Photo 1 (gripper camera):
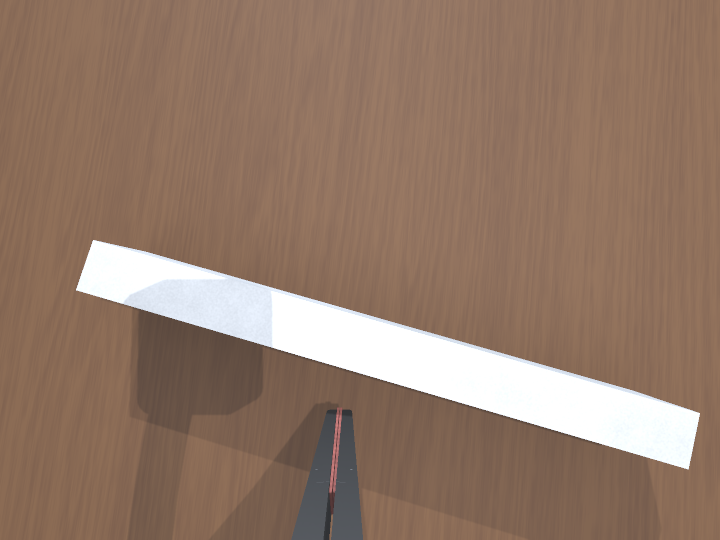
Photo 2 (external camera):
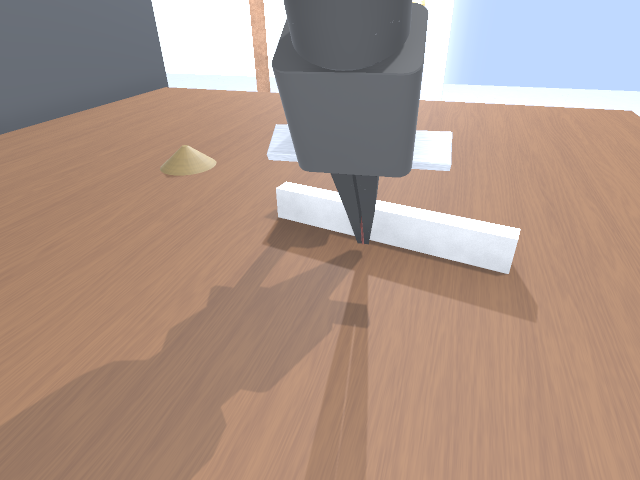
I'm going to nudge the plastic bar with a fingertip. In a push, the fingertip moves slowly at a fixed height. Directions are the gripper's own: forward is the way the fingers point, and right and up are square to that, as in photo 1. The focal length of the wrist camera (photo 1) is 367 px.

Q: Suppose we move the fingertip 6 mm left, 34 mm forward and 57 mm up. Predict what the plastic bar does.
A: It slides, and turns clockwise by about 25° (seen from above).

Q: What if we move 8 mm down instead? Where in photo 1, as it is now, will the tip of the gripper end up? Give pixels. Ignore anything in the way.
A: [341, 433]
